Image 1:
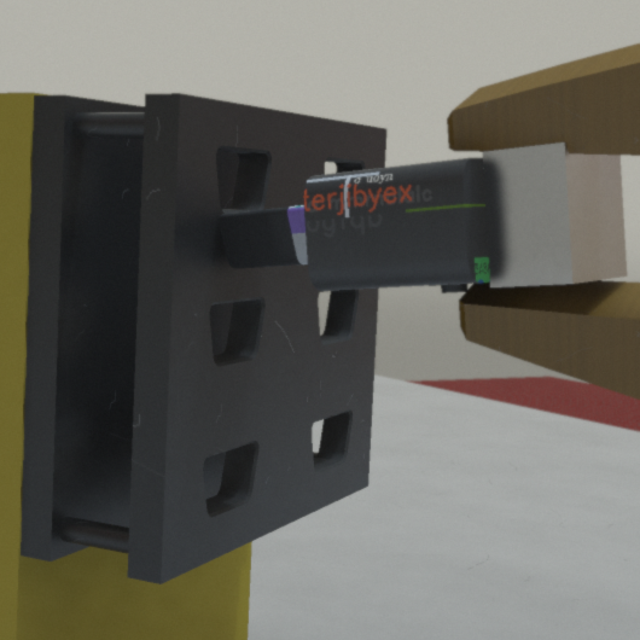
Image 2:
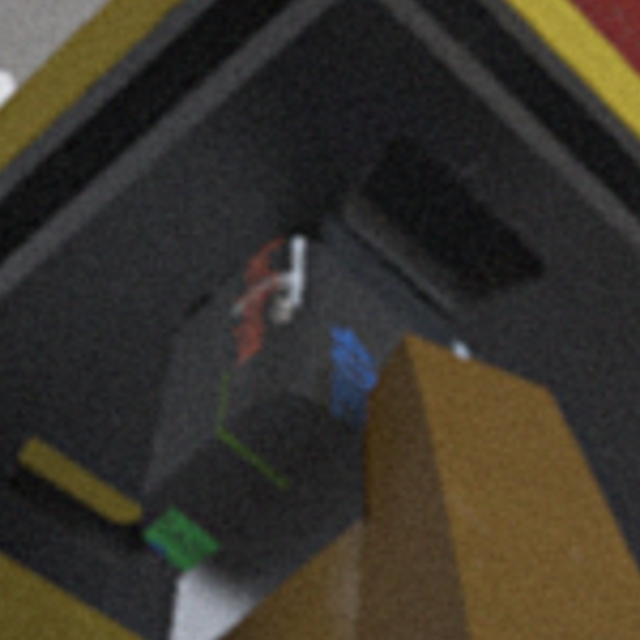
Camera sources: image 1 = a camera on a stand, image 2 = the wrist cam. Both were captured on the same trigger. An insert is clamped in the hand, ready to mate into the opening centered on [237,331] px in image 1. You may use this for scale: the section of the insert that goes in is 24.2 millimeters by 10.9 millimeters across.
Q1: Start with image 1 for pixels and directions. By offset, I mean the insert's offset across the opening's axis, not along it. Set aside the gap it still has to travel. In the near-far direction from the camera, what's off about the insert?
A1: It's too near the camera.
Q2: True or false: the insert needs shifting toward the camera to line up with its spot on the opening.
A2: False
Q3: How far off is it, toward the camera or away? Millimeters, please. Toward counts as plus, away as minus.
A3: +1.1 mm
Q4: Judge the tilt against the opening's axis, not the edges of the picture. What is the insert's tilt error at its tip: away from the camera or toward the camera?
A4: The tip is off by 9° away from the camera.
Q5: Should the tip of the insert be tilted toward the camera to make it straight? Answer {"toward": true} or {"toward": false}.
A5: {"toward": true}
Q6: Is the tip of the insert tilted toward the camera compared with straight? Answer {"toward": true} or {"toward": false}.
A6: {"toward": false}
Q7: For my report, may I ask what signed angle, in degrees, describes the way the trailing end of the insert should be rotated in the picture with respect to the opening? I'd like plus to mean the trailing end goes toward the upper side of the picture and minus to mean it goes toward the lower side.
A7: -6°
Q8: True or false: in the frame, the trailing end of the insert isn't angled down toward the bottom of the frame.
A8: True
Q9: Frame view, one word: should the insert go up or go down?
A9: down
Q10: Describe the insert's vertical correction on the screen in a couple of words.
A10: Move it down
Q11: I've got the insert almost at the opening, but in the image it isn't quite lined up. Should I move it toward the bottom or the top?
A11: bottom
